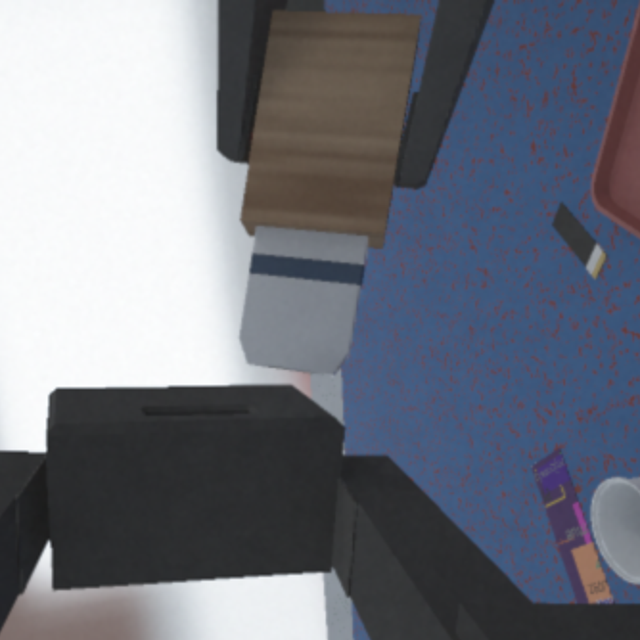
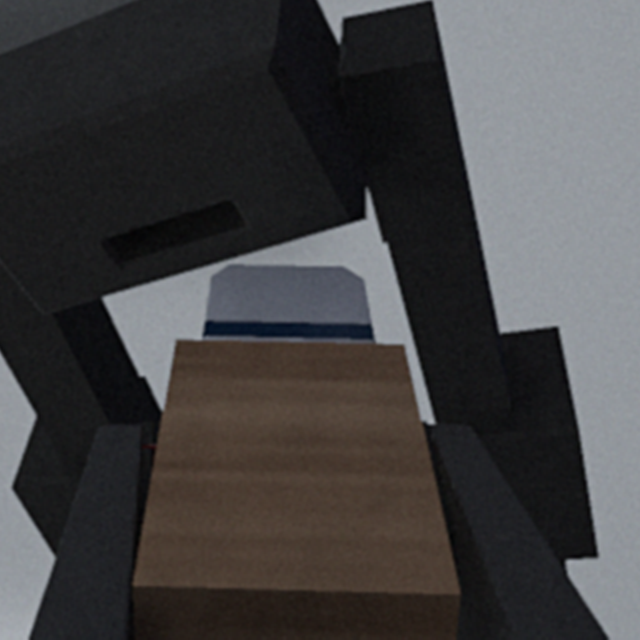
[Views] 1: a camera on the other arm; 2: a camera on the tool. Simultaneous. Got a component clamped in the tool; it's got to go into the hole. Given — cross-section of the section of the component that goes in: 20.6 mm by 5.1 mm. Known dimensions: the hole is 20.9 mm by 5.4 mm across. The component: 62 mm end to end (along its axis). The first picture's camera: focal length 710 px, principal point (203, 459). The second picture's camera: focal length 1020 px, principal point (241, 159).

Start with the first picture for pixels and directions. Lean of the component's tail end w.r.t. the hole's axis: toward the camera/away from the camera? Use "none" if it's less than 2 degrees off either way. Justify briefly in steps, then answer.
If it were straight, the component would be seen about 79° from end-on
It's seen about 95° from end-on
Its tail end leans 95 - 79 = 16° away from the camera, so its tip points toward the camera
So: away
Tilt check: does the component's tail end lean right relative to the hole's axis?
yes
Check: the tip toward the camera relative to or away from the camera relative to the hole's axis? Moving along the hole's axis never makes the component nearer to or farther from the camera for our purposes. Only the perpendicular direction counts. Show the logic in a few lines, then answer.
The first picture: tip at (290, 369), hole at (200, 410)
The second picture: tip at (286, 278), hole at (175, 235)
Let g be the gap along the axis, d the offset away from the first picture's camera, and s the offset to the right in the first picture
s ≈ 16.8 mm
In the first picture it looks 8.0 mm out along the axis: 0.97 g + 0.26 d - 0.02 s = 8.0
In the second picture it looks 2.7 mm out along the axis: 0.69 g - 0.67 d - 0.28 s = 2.7
Solving: g = 9.1 mm, d = -1.7 mm
So: toward
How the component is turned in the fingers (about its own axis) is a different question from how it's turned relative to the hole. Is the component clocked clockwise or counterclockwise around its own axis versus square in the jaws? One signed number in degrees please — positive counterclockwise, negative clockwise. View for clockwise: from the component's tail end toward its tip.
2
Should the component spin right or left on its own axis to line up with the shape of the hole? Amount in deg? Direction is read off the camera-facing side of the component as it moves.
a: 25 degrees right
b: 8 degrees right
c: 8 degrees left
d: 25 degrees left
a
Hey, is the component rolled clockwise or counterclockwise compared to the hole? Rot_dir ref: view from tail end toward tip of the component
clockwise
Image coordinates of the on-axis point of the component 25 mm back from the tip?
(312, 234)
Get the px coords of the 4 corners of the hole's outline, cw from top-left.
(145, 407), (249, 405), (255, 412), (148, 415)
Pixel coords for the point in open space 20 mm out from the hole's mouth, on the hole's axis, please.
(202, 305)
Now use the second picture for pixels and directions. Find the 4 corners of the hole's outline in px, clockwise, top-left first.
(105, 242), (230, 202), (246, 229), (123, 266)
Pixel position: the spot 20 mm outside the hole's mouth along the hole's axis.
(153, 338)
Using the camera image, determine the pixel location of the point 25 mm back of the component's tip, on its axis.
(288, 380)
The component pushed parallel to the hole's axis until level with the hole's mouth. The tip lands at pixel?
(289, 234)
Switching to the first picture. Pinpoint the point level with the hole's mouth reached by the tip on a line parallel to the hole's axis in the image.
(287, 416)
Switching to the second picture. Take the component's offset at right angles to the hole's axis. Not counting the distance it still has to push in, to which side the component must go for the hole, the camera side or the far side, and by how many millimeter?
To the far side, 3.5 mm.
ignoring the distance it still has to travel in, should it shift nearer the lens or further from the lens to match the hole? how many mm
further from the lens, 3.5 mm
